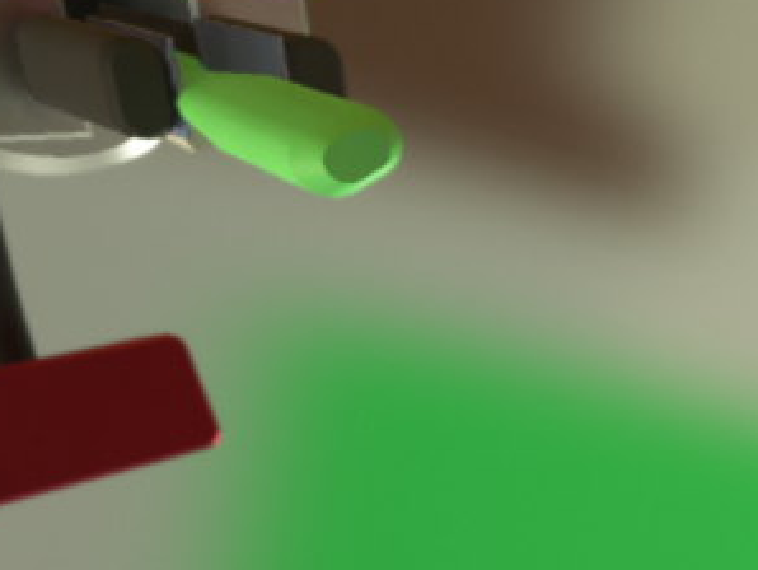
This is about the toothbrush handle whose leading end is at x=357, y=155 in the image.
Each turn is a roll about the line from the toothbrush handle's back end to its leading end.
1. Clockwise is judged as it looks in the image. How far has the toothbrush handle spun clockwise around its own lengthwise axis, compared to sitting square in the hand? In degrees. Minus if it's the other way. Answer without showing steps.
-28.4
